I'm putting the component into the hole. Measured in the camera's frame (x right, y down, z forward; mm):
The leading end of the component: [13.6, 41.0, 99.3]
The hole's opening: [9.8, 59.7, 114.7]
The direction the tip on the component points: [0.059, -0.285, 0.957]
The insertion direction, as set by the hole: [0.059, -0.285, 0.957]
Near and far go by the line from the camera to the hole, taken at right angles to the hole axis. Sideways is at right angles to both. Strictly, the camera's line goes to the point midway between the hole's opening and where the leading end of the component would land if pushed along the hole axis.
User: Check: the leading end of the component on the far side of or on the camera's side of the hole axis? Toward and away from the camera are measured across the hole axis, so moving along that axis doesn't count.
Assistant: Camera's side
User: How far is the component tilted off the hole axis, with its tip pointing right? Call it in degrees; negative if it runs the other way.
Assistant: 0
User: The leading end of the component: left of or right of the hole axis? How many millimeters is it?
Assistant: 6.2 mm right
